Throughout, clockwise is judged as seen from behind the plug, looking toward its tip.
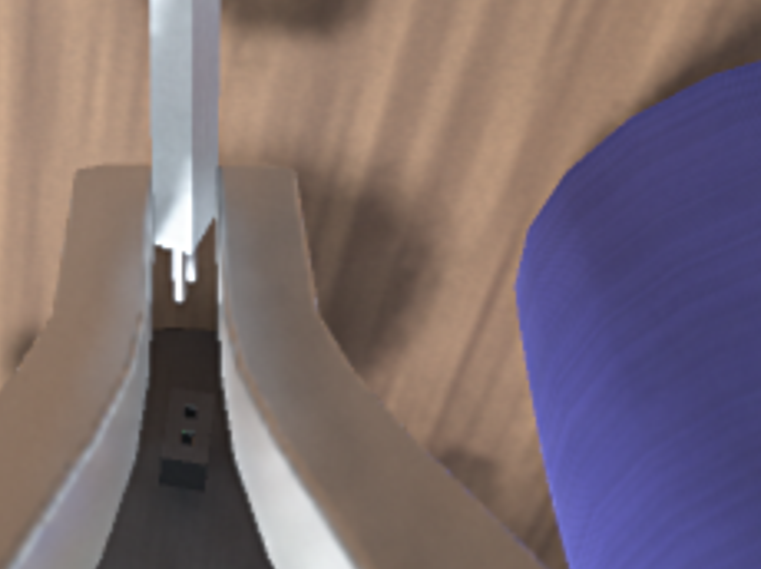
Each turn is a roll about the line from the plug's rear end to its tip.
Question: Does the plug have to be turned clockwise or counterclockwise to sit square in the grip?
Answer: counterclockwise
